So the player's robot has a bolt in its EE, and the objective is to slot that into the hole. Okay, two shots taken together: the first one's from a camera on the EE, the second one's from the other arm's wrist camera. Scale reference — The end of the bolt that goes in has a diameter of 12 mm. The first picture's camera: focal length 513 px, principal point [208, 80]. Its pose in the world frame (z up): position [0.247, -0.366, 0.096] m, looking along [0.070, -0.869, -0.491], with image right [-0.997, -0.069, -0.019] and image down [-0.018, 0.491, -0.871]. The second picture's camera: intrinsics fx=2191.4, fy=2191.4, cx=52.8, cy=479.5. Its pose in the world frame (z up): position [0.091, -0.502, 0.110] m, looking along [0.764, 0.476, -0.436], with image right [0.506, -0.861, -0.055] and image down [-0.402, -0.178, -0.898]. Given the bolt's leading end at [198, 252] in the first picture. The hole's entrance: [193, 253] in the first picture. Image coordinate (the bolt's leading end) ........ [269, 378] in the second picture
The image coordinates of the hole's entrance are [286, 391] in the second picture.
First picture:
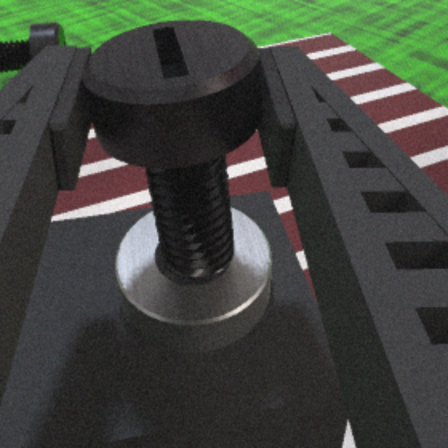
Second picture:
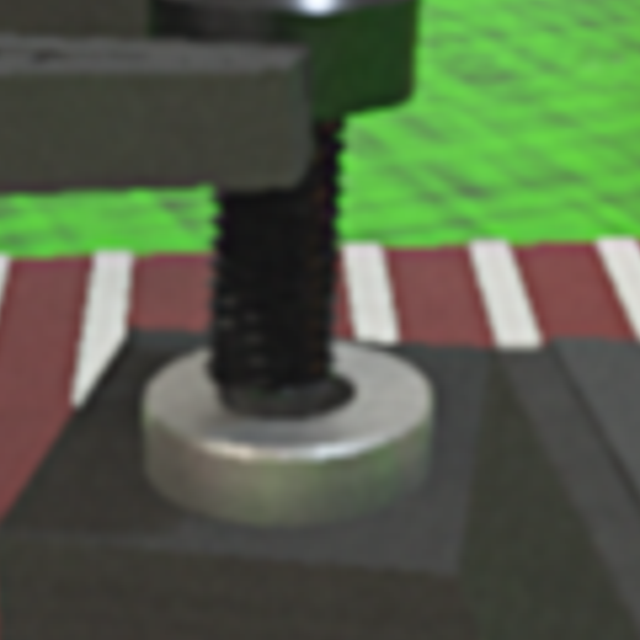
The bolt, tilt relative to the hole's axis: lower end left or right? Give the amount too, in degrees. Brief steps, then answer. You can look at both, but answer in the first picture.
Lower end at [198, 252]
30 mm back along its center line: [174, 90]
If it were straight, that would be at [192, 91]
The difference has a component of 17.7 px left
At about 7.56 px/mm, that's 17.7 / 7.56 = 2.3 mm
Its upper end leans asin(2.3 / 30) = 4° that way, so its lower end points right
=> Right, 4 degrees
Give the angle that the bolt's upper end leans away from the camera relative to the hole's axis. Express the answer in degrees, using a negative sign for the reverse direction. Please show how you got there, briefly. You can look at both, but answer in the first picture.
Lower end at [198, 252]
30 mm back along its center line: [174, 90]
If it were straight, that would be at [192, 91]
The difference has a component of 2.9 px away from the camera
At about 3.83 px/mm, that's 2.9 / 3.83 = 0.8 mm
Its upper end leans asin(0.8 / 30) = 2° that way, so its lower end points toward the camera
=> 2
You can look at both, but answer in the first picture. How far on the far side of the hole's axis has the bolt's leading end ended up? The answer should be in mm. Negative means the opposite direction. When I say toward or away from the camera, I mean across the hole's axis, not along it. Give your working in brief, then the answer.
The first picture: lower end at [198, 252], hole at [193, 253]
The second picture: lower end at [269, 378], hole at [286, 391]
Let g be the gap along the axis, d the offset away from the first picture's camera, and s the offset to the right in the first picture
s ≈ 0.9 mm
In the first picture it looks 0.1 mm out along the axis: 0.67 g + 0.74 d - 0.01 s = 0.1
In the second picture it looks 1.2 mm out along the axis: 0.92 g - 0.13 d - 0.38 s = 1.2
Solving: g = 1.5 mm, d = -1.2 mm
=> -1.2
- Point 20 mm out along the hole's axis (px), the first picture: [189, 155]
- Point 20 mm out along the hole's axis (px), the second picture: [284, 177]
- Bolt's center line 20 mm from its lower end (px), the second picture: [278, 158]
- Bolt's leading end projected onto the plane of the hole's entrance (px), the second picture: [269, 394]
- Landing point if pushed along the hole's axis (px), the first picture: [199, 258]
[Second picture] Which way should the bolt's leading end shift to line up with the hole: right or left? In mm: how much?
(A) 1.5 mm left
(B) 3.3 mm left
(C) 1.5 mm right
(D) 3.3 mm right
C
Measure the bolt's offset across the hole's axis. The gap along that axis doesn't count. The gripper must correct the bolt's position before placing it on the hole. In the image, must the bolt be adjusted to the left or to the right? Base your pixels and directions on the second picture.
To the right
